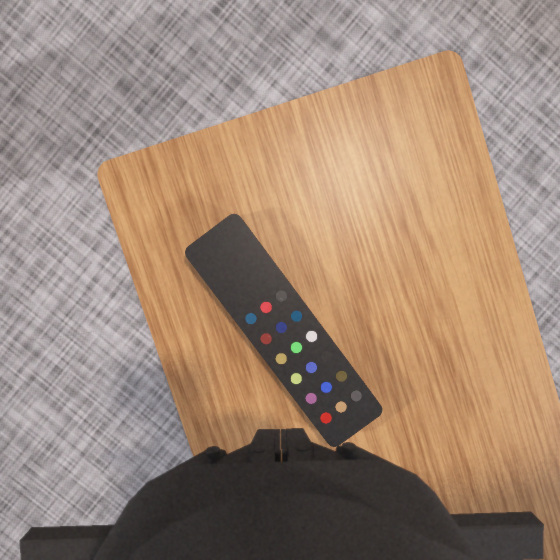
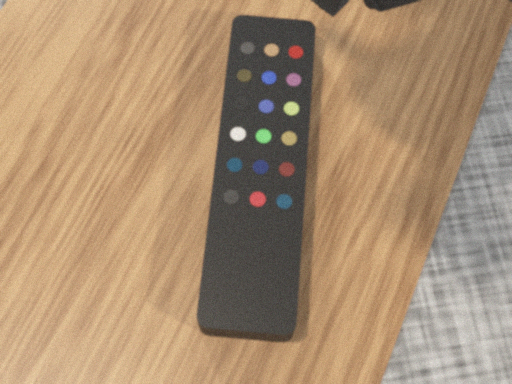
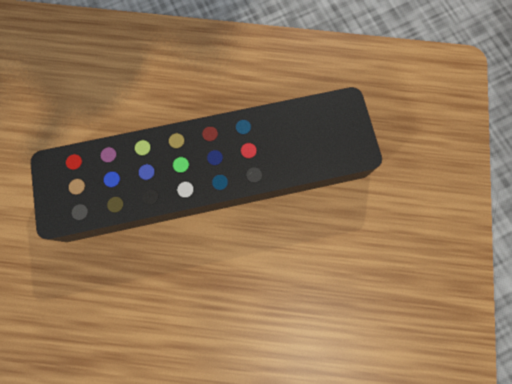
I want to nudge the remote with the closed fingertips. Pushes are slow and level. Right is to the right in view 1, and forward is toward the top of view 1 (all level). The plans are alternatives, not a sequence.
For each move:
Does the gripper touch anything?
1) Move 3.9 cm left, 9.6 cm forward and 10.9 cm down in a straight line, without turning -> Yes.
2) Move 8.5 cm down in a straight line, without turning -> No.
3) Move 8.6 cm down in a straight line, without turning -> No.
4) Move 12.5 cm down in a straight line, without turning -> Yes.
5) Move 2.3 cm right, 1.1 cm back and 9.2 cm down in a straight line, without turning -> No.
